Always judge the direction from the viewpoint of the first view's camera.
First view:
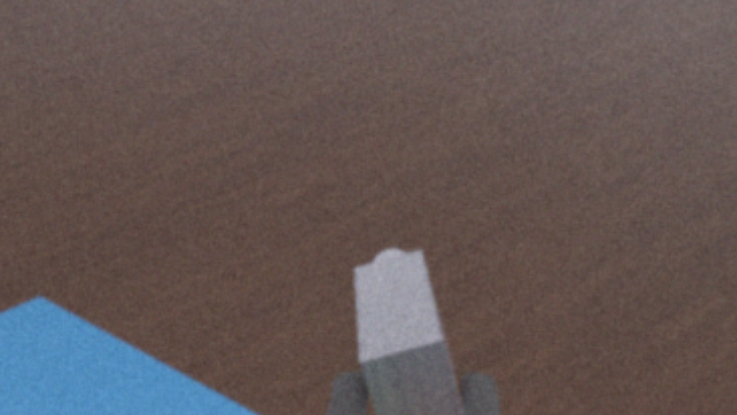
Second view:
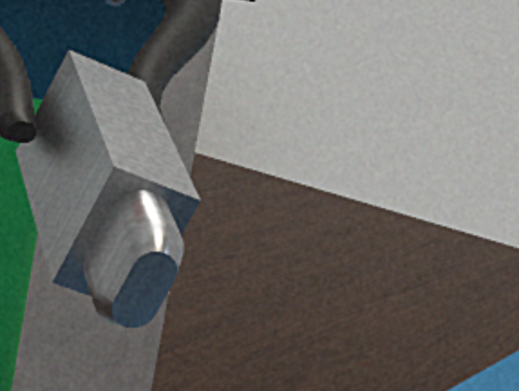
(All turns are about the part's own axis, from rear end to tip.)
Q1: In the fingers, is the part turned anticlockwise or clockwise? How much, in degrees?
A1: anticlockwise, 16°
